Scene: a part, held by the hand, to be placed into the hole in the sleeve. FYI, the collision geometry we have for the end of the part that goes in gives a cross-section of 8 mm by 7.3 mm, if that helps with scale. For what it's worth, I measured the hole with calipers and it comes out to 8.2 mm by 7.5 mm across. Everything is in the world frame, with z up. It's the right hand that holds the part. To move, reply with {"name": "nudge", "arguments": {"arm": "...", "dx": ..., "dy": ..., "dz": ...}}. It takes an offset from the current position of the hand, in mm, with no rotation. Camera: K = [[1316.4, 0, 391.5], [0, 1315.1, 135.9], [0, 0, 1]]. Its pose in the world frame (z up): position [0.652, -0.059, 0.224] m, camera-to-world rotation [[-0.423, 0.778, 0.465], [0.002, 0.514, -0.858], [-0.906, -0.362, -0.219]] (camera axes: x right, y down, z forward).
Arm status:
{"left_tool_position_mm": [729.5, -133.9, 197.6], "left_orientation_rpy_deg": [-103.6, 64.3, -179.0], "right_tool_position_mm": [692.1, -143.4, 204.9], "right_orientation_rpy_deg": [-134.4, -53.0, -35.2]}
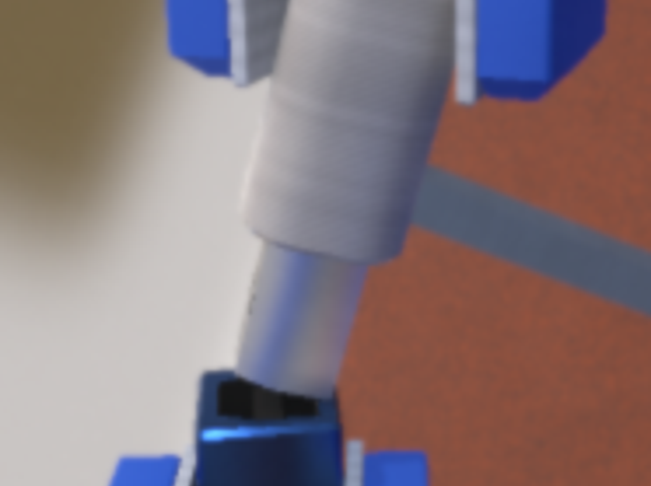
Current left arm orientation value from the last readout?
[-103.6, 64.3, -179.0]
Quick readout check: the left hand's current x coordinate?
729.5 mm
